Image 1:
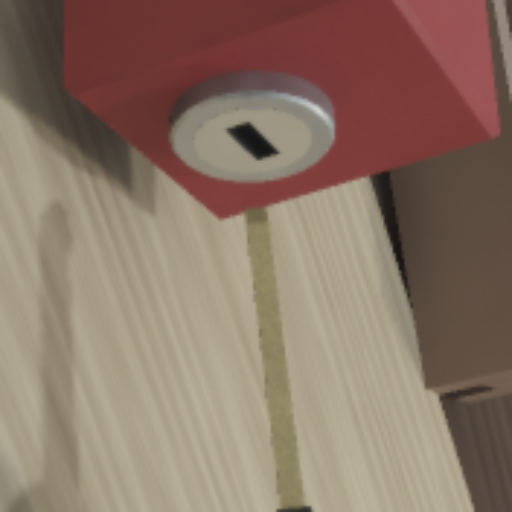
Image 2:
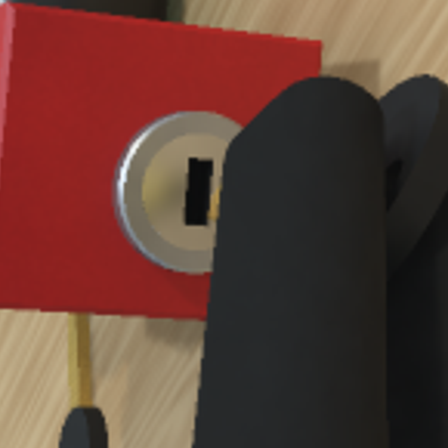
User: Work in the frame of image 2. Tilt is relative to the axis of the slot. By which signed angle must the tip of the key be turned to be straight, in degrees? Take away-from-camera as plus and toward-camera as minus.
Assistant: -3°
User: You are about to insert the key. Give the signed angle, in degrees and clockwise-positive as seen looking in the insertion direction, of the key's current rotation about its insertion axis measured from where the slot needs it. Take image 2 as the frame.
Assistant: +26°
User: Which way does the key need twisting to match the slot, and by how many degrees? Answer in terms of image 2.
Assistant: Counterclockwise, 26°
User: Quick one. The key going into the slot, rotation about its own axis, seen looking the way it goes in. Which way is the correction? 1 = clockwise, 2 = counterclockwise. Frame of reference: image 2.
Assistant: 2
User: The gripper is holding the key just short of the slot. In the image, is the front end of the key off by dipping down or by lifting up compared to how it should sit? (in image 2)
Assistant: down
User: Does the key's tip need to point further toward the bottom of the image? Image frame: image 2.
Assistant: No
